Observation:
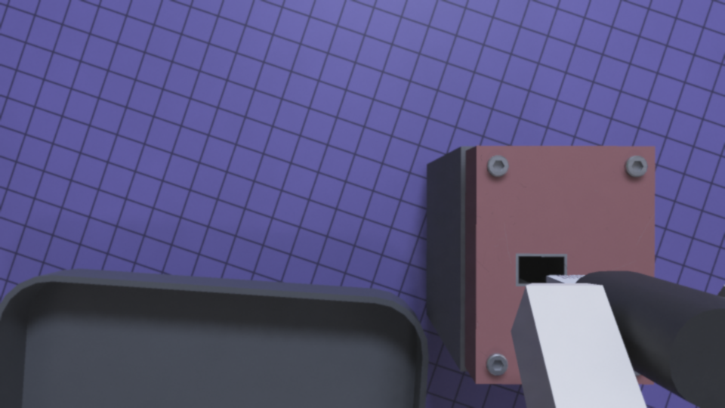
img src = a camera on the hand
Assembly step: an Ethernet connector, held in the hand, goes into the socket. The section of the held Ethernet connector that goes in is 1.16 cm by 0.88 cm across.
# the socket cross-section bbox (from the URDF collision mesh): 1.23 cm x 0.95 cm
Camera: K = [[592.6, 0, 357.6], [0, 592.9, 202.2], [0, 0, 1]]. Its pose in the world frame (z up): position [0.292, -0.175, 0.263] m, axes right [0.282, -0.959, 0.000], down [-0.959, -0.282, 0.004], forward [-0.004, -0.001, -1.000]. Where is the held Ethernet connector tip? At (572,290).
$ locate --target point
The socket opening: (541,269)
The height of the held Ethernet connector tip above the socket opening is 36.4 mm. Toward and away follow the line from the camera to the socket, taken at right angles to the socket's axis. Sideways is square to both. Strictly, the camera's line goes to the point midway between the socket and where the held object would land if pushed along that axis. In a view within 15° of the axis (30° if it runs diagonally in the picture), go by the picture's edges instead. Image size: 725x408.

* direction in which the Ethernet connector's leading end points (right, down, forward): [-0.10, -0.05, 0.99]
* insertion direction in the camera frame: [0.00, 0.00, 1.00]
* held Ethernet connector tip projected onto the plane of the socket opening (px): (523,270)
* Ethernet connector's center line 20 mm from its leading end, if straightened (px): (614,308)
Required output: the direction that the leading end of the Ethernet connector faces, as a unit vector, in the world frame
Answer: [0.01, 0.11, -0.99]
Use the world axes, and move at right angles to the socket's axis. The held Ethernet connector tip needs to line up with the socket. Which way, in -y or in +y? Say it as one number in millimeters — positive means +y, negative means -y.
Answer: -4.6
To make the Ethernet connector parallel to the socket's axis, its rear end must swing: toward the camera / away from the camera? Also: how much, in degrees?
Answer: 6.4° toward
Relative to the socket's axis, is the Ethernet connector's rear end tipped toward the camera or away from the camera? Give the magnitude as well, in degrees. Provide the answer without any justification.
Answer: 6.4° away
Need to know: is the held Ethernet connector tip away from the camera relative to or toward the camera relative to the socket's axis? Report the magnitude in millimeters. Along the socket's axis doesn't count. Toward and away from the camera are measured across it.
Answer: 4.5 mm toward
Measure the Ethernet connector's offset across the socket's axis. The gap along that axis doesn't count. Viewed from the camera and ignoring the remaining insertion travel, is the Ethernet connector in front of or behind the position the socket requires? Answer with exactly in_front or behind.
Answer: in_front
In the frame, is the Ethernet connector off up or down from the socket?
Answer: down
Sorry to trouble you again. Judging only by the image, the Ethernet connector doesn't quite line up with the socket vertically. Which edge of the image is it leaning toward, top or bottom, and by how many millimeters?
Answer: Bottom, 1.8 mm
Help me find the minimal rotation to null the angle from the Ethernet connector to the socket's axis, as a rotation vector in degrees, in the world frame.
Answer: [-6, 1, 0]
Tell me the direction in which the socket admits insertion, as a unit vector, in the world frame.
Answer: [0.00, 0.00, -1.00]
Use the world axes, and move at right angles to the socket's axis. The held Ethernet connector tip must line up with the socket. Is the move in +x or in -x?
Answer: +x
